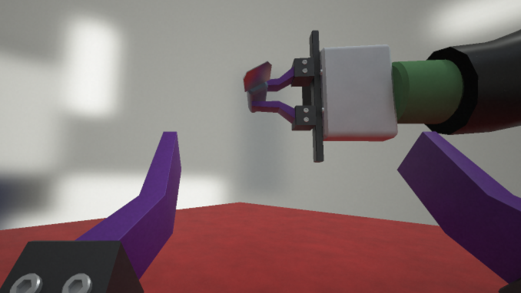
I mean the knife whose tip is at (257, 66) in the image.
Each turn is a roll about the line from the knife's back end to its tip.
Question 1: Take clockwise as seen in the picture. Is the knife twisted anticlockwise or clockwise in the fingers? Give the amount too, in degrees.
27.2° anticlockwise
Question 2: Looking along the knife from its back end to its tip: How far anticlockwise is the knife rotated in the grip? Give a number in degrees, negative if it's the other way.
-27.2
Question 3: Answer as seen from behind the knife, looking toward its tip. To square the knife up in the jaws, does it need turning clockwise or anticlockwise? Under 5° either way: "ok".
Anticlockwise
